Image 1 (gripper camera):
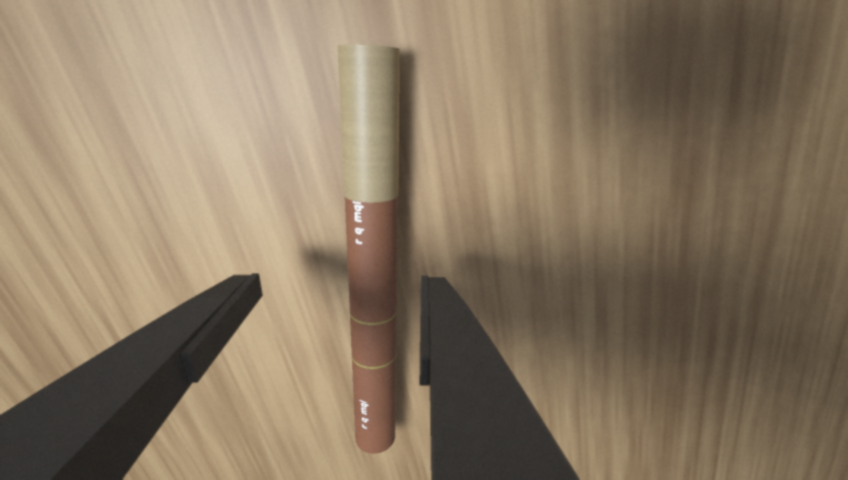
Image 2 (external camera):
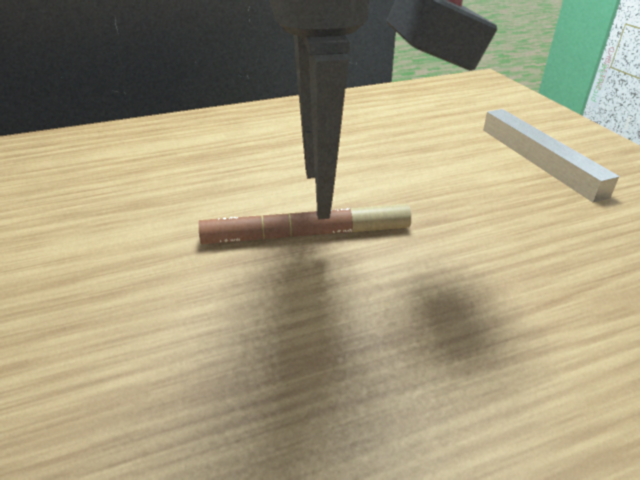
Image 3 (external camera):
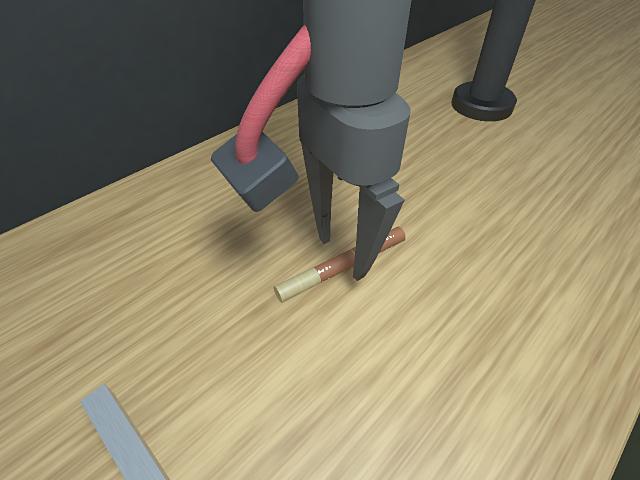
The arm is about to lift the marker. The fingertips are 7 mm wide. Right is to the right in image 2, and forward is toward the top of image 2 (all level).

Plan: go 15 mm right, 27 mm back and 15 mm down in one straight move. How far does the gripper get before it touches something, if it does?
About 28 mm
